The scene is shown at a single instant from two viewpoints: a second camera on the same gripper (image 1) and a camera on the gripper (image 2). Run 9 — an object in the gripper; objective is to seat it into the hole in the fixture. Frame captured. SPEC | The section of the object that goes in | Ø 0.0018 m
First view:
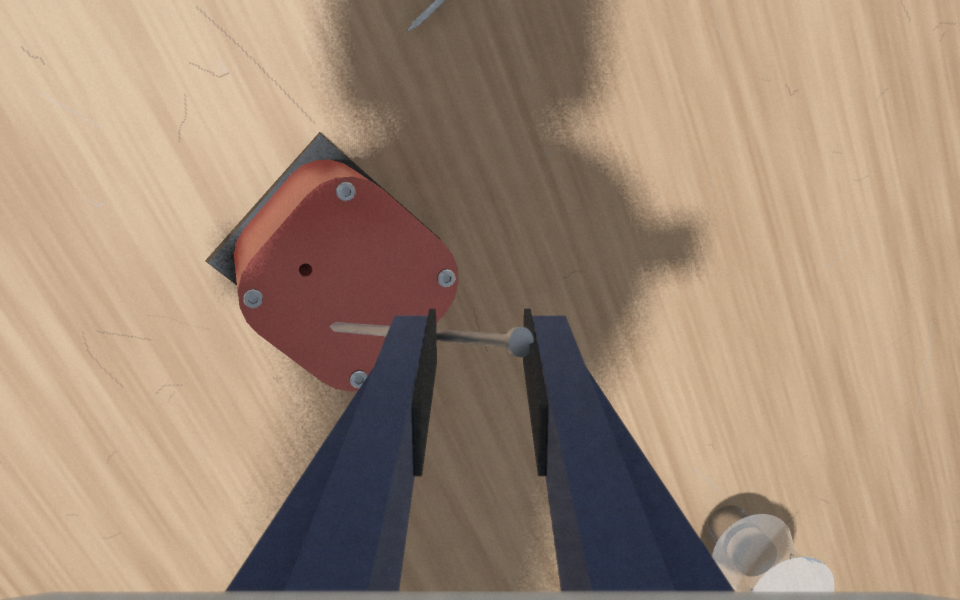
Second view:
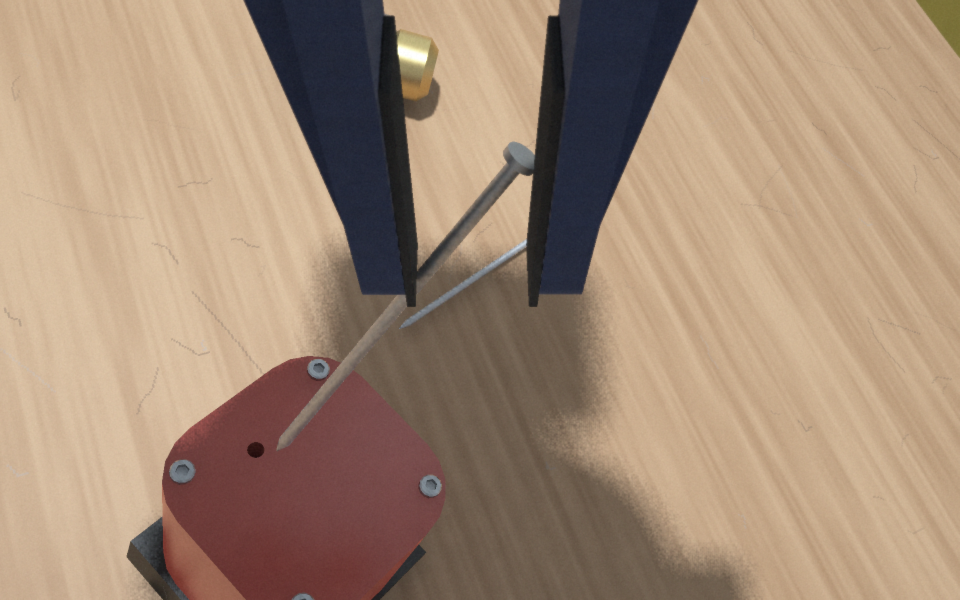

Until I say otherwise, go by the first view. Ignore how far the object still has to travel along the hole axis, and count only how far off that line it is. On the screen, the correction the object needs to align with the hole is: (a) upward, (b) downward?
(a) upward

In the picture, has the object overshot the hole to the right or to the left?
It has overshot to the right.

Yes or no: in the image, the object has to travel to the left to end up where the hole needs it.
Yes

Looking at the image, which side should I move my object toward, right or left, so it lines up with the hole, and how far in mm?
Left, 2.5 mm

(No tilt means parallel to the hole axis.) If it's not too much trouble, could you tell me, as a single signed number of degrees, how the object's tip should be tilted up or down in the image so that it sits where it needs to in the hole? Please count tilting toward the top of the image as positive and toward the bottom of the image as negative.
+12°

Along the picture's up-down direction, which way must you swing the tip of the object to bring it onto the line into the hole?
Upward

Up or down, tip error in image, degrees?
Down 12°

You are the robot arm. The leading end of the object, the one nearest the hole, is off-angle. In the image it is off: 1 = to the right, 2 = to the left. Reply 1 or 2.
2

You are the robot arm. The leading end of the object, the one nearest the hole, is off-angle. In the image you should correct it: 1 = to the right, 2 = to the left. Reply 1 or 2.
1

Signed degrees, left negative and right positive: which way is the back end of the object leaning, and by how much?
+17°
